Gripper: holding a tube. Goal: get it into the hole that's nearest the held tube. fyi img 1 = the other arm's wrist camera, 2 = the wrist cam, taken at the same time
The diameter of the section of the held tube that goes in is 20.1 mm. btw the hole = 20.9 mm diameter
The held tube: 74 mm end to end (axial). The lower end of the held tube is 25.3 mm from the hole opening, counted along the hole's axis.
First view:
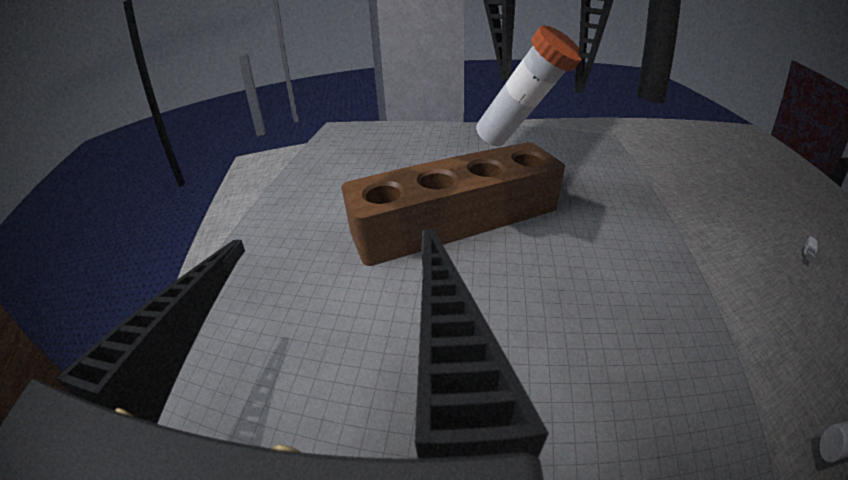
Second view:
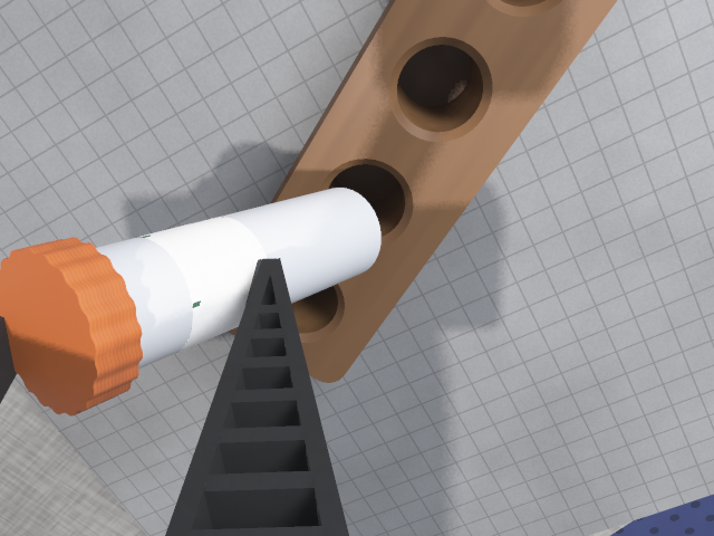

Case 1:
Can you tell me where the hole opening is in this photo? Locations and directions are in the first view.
(486, 167)
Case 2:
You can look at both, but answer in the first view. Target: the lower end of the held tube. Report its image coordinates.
(490, 133)
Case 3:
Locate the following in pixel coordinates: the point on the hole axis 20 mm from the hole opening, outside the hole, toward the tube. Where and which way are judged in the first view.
(487, 139)
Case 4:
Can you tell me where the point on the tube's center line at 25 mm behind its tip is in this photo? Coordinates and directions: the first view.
(511, 106)
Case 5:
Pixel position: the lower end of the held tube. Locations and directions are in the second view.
(346, 231)
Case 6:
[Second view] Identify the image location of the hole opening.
(365, 205)
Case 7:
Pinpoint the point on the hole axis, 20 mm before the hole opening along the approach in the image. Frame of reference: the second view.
(361, 234)
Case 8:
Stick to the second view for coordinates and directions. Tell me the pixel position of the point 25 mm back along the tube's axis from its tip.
(272, 256)
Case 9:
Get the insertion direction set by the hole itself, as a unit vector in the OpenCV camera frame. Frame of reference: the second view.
[0.05, -0.42, 0.90]
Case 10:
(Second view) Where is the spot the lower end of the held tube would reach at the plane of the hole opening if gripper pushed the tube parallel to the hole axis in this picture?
(352, 195)
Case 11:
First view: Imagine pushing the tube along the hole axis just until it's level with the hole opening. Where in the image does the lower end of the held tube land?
(488, 170)
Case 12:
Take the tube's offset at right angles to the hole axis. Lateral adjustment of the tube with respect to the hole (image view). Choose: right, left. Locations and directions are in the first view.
Left
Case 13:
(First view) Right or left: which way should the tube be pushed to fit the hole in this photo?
It should be pushed to the left.
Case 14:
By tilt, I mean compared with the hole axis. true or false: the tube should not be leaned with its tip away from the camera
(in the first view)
true
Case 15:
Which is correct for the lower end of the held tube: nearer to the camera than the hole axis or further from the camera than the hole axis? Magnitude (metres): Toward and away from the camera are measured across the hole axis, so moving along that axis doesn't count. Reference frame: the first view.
0.0040 m nearer
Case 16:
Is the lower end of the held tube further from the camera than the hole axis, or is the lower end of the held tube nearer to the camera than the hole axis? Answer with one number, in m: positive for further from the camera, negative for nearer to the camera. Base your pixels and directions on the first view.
-0.0040
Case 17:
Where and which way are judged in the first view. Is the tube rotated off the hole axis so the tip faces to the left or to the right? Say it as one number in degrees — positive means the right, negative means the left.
-26
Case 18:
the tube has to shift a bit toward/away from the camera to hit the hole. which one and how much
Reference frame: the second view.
away, 2.4 mm
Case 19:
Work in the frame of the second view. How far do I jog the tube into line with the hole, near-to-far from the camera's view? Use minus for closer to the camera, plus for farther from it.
+2.4 mm
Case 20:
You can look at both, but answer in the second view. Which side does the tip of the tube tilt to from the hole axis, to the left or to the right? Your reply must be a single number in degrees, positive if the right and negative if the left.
33
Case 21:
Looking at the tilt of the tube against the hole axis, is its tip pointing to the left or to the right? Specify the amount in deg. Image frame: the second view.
33° right
